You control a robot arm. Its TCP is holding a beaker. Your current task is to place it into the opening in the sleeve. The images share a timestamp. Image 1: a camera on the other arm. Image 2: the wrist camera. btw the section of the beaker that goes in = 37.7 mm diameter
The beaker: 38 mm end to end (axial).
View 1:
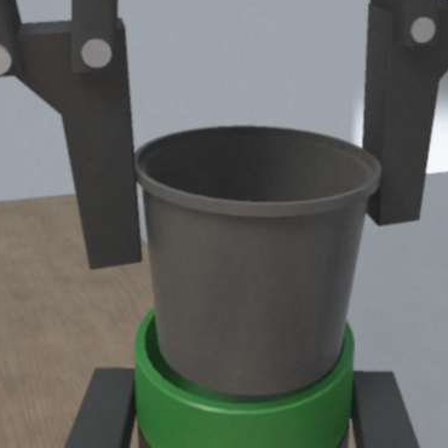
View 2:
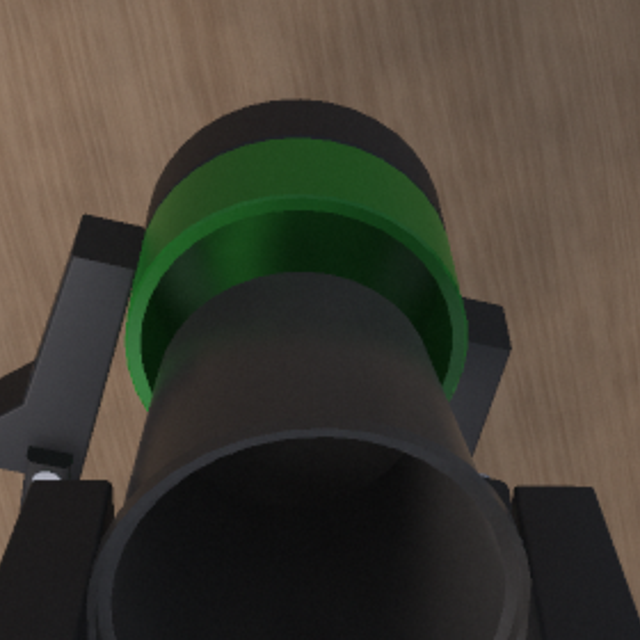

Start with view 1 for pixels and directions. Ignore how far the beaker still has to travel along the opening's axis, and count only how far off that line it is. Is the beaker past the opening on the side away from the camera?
No
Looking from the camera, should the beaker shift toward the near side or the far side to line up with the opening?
Far side
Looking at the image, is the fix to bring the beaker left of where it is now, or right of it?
The fix is to bring it left.
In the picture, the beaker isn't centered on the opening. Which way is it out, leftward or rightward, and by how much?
Rightward, 1 mm
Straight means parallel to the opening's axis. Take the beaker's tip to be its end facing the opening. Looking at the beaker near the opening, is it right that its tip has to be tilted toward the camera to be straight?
No
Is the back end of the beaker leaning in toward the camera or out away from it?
away
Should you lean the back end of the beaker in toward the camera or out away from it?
toward
